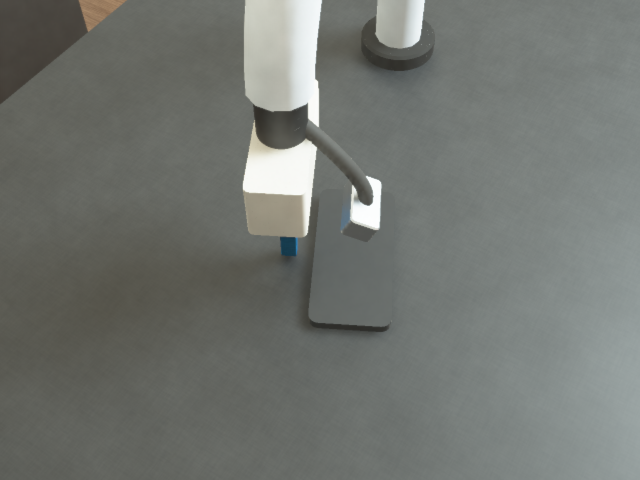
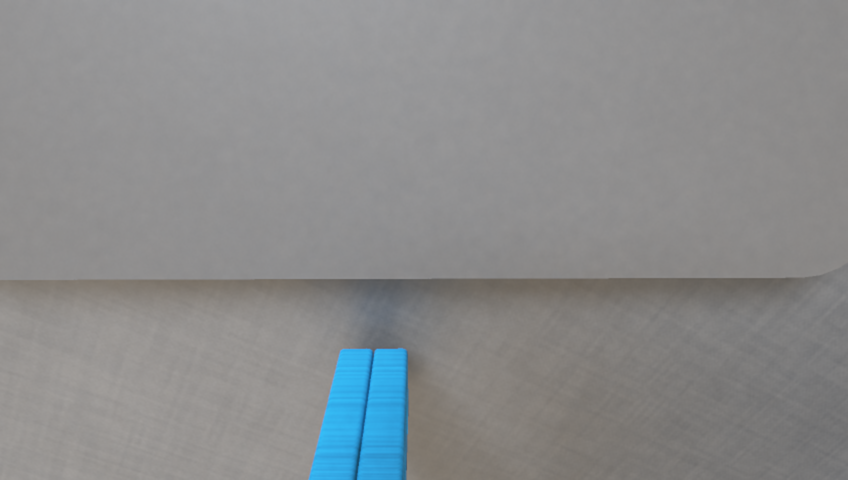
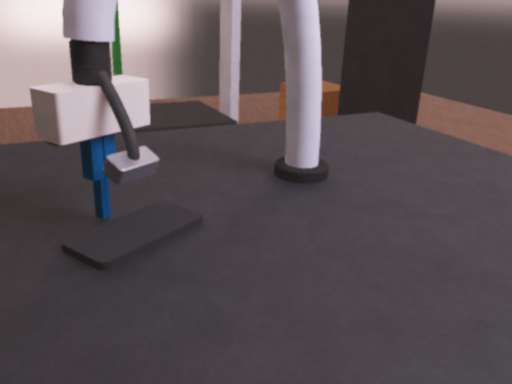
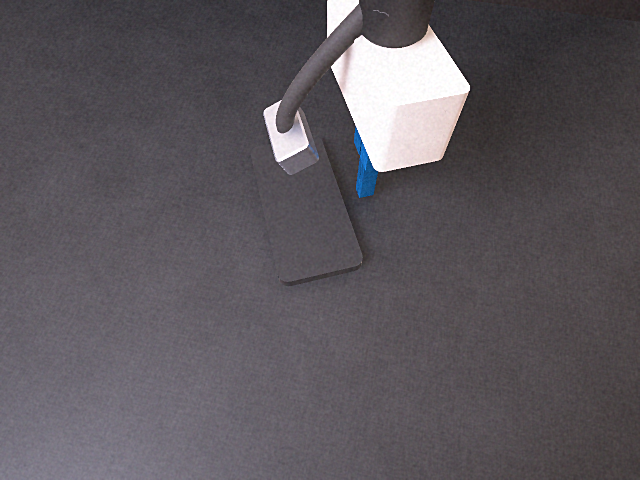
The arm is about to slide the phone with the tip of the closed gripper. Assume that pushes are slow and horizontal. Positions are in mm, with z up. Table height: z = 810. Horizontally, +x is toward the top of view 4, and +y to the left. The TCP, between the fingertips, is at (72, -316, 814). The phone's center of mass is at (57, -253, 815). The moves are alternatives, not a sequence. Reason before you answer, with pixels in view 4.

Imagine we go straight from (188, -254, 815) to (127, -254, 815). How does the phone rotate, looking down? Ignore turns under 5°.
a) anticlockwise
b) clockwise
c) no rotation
Center of mass: (302, 203)
Path: (306, 110) to (304, 150)
Looking along the push, its line passes 1 mm left of the center of mass.
That leaves almost no lever to turn it.
Answer: c

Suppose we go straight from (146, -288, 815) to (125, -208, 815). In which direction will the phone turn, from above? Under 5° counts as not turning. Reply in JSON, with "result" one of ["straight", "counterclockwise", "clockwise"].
Center of mass: (302, 203)
Path: (335, 137) to (261, 151)
Looking along the push, its line passes 77 mm right of the center of mass.
Pushing on the right turns it counterclockwise.
Answer: {"result": "counterclockwise"}

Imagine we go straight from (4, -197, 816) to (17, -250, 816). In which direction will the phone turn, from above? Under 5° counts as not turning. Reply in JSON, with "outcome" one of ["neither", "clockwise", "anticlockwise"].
Center of mass: (302, 203)
Path: (240, 250) to (297, 238)
Looking along the push, its line passes 38 mm right of the center of mass.
Pushing on the right turns it counterclockwise.
Answer: {"outcome": "anticlockwise"}

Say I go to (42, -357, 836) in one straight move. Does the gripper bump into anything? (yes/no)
Path of the gripper's tip: (364, 192) to (413, 204)
Height above the table: 4 mm to 26 mm
Nothing is in the way.
Answer: no

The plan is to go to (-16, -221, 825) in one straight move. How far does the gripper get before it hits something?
Path of the gripper's tip: (364, 192) to (263, 265)
Height above the table: 4 mm to 15 mm
After 21 mm, a finger hits the phone at (343, 204).
Answer: About 21 mm

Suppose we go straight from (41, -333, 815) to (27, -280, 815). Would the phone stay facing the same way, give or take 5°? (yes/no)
Center of mass: (302, 203)
Path: (384, 217) to (329, 229)
Looking along the push, its line passes 36 mm left of the center of mass.
Pushing on the left turns it clockwise.
Answer: no
